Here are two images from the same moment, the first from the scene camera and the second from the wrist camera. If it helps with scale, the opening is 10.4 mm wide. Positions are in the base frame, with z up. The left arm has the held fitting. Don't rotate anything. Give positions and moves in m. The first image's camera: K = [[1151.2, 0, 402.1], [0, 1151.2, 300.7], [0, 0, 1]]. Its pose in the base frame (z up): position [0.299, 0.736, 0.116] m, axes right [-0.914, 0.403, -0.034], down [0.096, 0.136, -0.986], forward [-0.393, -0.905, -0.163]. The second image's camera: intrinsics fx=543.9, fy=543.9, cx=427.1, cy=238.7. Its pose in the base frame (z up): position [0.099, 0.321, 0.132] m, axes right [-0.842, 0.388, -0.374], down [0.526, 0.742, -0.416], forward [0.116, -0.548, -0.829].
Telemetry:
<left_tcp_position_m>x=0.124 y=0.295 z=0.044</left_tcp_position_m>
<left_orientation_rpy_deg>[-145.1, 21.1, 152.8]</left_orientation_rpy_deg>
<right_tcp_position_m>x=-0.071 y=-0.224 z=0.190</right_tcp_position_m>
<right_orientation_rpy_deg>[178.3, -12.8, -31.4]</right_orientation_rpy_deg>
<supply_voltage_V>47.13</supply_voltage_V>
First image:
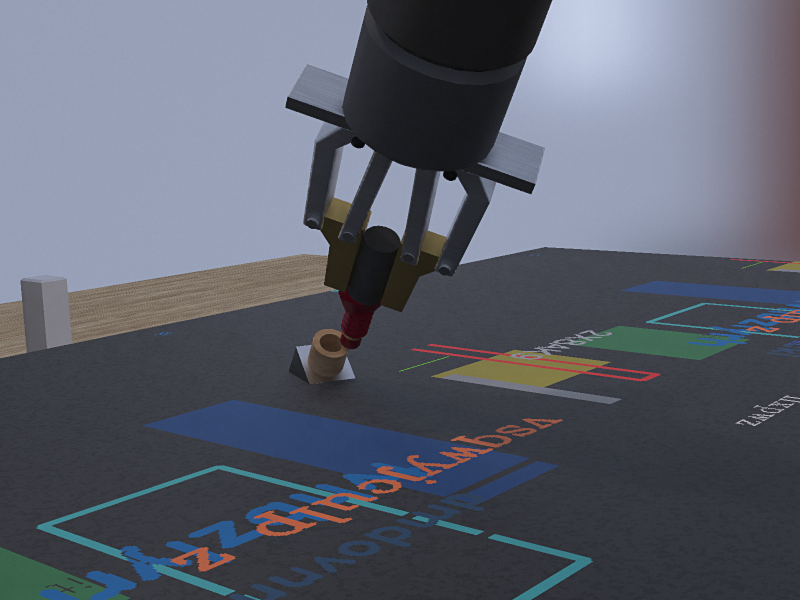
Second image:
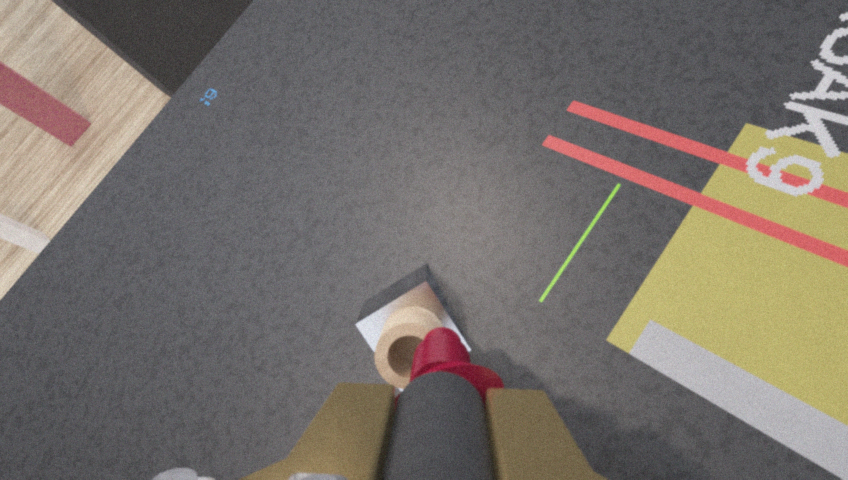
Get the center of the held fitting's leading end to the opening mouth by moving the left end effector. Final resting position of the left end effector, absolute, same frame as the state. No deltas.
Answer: x=0.132 y=0.293 z=0.044
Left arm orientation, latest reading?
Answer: [-145.1, 21.1, 152.8]
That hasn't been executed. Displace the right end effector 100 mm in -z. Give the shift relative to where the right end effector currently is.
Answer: x=0.000 y=0.000 z=-0.100
